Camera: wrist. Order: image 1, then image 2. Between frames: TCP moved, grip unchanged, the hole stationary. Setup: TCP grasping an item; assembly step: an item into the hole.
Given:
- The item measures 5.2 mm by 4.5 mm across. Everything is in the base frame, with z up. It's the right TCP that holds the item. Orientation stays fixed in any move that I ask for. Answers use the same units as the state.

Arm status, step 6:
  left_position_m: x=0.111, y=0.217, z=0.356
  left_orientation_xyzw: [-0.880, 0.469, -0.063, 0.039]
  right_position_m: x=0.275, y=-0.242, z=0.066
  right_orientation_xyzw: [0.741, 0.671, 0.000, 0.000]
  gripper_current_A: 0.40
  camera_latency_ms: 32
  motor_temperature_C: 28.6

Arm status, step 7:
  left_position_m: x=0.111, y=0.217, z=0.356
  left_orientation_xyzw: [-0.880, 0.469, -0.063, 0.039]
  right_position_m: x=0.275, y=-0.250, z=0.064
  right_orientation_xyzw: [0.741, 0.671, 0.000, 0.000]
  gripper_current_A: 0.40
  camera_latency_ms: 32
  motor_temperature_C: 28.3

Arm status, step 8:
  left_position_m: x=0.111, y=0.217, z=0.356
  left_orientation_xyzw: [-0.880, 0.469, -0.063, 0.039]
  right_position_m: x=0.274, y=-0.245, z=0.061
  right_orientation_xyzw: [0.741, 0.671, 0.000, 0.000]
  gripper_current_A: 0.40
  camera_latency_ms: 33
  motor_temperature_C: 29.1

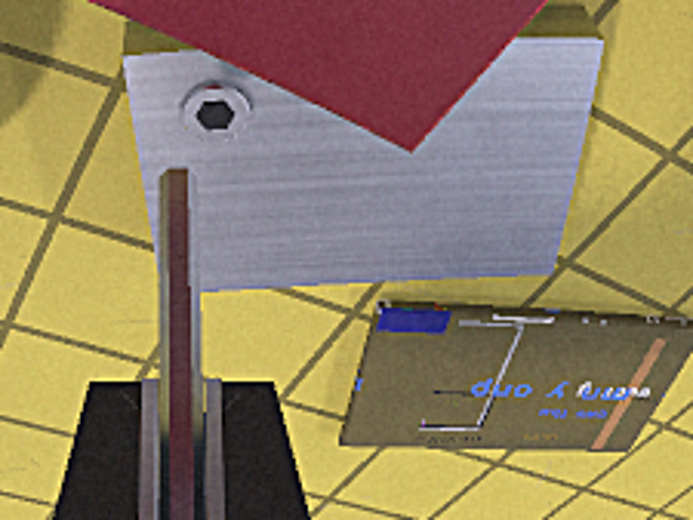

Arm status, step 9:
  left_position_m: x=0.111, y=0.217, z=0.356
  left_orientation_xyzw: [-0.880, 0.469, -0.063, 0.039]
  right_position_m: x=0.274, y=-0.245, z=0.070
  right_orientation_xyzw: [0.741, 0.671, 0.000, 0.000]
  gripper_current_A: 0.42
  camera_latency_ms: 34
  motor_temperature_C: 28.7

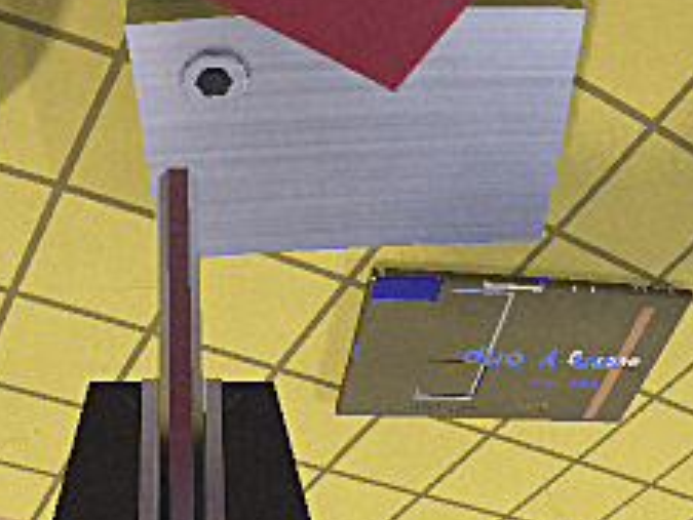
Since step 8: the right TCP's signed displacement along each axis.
x=0.000, y=0.000, z=0.009
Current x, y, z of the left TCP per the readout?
x=0.111, y=0.217, z=0.356
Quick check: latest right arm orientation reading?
[0.741, 0.671, 0.000, 0.000]
